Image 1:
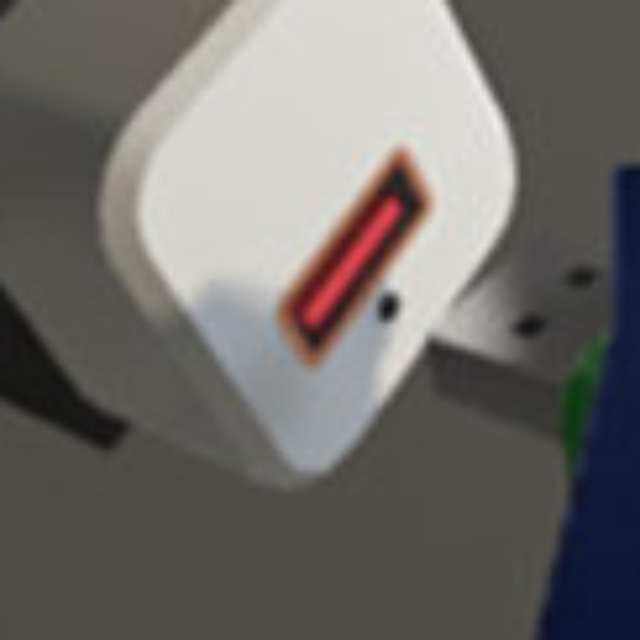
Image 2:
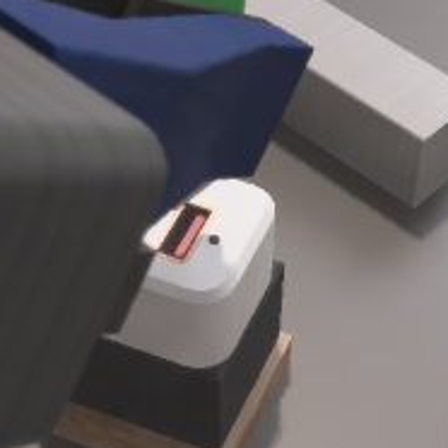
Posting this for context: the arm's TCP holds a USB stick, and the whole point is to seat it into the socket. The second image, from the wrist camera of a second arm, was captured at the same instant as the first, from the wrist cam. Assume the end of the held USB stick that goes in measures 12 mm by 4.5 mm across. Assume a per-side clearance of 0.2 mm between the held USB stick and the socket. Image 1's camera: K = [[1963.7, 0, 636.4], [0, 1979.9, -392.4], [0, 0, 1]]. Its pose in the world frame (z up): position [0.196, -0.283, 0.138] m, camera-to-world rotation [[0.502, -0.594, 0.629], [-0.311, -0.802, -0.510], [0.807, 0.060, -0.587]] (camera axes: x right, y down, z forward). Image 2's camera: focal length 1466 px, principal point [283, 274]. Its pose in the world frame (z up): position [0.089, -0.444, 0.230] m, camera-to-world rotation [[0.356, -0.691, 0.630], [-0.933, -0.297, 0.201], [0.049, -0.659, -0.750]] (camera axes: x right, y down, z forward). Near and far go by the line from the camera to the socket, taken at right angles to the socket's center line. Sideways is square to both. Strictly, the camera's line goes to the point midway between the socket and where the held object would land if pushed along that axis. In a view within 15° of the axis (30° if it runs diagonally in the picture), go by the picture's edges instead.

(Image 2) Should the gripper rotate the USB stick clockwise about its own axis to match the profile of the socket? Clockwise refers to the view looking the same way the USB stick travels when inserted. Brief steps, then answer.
Across its tip, its midline runs from [180, 179] to [200, 193]
Matched to the socket, that would run from [177, 182] to [203, 190]
So it's rolled about 19° clockwise
Answer: No

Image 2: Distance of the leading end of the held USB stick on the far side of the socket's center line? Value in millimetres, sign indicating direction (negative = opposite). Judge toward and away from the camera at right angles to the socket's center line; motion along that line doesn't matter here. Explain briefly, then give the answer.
Image 2: tip at [190, 186], socket at [184, 230]
Image 1: tip at [489, 308], socket at [357, 255]
Let g be the gap along the axis, d the offset away from image 2's camera, and s the offset to the right in image 2
s ≈ 0.9 mm
In image 2 it looks 7.1 mm out along the axis: 0.68 g + 0.73 d = 7.1
In image 1 it looks 0.4 mm across the axis (down is positive): -1.0 d + 0.06 s = 0.4
Solving: g = 10.8 mm, d = -0.3 mm
Answer: -0.3
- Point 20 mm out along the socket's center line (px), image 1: [601, 341]
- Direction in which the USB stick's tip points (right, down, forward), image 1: [-0.81, -0.06, 0.59]
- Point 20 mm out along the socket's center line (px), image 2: [184, 143]
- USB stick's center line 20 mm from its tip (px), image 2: [190, 93]
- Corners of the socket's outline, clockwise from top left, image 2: [186, 202], [213, 210], [183, 260], [155, 251]
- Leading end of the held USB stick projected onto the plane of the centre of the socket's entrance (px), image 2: [190, 232]
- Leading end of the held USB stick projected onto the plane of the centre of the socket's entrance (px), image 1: [363, 263]
